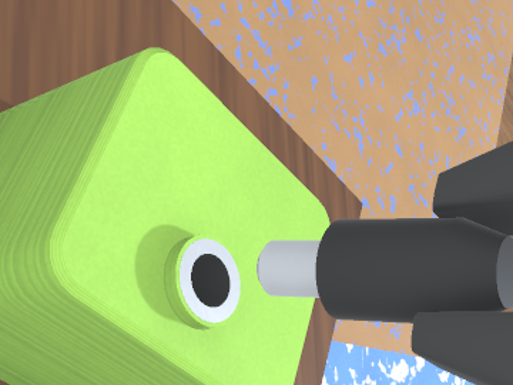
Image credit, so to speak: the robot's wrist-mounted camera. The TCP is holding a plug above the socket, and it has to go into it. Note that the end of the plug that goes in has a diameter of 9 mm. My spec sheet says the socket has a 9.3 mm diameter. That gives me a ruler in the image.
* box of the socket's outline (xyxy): [190, 253, 229, 307]
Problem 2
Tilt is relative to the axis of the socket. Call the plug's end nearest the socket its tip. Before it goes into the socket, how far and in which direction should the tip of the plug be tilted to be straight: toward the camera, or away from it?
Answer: 3° away from the camera
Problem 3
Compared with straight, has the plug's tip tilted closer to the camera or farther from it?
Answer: Closer to the camera.
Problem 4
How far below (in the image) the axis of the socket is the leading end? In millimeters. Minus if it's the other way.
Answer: 0.0
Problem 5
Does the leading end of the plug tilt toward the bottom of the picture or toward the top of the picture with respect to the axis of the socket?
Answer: up
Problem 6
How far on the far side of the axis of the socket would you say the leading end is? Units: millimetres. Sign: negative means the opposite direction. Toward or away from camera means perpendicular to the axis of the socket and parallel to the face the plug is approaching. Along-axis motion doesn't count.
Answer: -0.1
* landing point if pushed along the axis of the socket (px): (210,280)
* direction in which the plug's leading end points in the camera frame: [-0.89, 0.01, 0.46]
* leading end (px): (268,267)
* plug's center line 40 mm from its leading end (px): (502,272)
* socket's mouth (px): (210,280)
